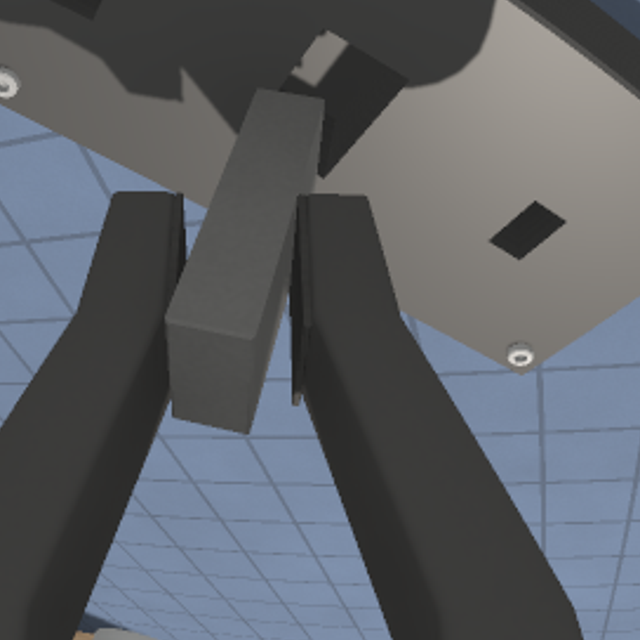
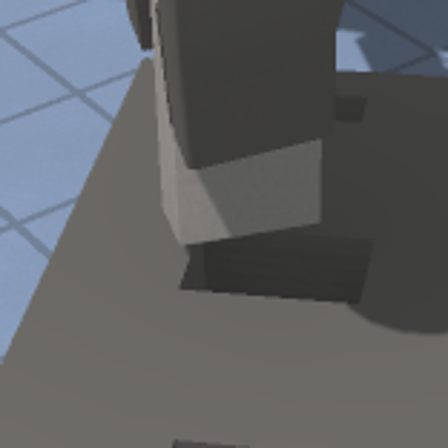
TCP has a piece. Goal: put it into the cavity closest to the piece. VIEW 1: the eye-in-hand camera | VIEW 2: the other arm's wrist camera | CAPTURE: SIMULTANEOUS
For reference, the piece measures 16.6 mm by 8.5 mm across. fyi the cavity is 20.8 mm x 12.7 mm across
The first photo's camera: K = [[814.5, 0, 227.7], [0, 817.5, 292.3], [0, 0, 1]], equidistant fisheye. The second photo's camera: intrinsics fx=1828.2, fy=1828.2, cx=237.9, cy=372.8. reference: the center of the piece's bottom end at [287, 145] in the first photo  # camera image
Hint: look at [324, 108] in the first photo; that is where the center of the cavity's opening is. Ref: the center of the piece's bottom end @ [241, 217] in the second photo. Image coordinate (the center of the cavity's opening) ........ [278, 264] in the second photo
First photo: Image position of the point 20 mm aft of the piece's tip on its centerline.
[252, 252]

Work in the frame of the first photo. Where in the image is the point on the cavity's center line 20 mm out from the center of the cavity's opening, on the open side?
[302, 213]

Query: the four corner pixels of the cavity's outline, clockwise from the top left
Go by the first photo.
[323, 28], [410, 80], [323, 179], [245, 135]

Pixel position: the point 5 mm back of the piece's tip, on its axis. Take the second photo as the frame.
[240, 180]

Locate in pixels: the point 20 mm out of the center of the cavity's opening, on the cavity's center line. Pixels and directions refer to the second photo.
[272, 115]

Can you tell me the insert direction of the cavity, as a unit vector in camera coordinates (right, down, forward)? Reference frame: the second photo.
[0.04, 0.77, 0.64]

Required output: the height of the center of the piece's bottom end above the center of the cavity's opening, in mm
5

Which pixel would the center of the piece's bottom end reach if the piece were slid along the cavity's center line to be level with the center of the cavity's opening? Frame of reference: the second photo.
[242, 250]

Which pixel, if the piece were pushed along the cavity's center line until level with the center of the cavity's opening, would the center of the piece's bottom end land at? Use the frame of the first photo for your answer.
[293, 123]

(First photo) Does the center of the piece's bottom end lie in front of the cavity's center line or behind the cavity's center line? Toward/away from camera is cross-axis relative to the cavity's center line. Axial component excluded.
Behind

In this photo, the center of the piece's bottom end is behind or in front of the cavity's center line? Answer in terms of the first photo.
Behind

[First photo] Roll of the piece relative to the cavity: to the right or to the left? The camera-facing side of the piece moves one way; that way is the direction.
Left

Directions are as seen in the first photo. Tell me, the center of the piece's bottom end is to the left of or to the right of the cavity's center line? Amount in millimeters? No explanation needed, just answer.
4 mm left

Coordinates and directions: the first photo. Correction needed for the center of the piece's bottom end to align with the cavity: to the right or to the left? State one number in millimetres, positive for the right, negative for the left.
4

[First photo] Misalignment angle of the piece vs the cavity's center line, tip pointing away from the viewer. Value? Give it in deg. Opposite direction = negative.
1.4

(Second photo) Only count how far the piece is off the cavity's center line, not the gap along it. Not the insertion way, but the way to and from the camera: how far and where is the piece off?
3 mm too far from the camera

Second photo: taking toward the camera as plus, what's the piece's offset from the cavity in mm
-3 mm
